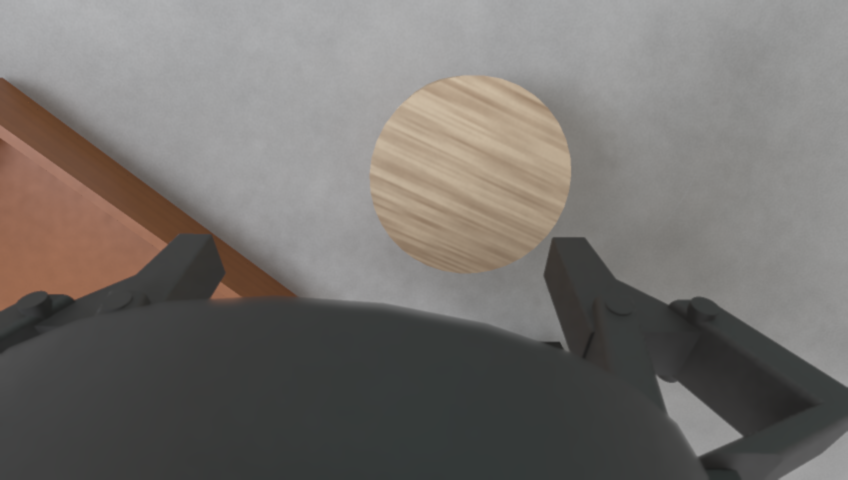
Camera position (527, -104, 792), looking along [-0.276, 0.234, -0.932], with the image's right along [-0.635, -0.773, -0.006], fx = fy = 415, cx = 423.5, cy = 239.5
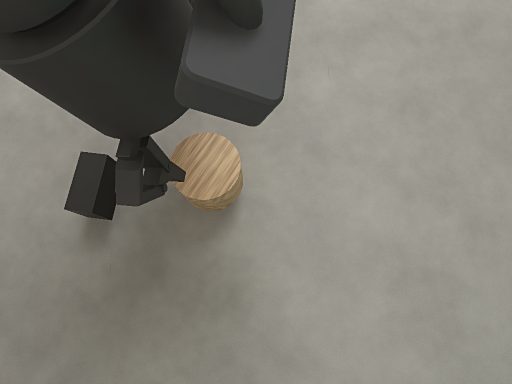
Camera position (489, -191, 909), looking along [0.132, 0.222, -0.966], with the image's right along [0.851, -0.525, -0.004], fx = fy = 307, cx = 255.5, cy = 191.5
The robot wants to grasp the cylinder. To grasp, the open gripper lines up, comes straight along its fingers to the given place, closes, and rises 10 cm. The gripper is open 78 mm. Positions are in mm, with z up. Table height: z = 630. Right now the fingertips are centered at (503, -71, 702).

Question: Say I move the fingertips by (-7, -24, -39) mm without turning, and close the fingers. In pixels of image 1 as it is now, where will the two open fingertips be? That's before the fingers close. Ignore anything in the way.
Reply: (343, 177) and (591, 179)

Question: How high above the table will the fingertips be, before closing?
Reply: 33 mm

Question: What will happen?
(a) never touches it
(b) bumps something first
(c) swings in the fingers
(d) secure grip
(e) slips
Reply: d

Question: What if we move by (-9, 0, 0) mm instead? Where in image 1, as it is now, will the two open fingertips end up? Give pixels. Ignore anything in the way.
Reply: (248, 279) and (568, 281)

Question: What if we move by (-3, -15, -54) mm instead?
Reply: (326, 176) and (547, 178)

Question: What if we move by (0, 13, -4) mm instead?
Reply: (193, 277) and (500, 280)

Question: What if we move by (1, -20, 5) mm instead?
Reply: (267, 208) and (630, 211)

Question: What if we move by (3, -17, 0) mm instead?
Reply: (256, 202) and (601, 205)

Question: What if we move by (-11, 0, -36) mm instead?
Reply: (296, 234) and (535, 236)
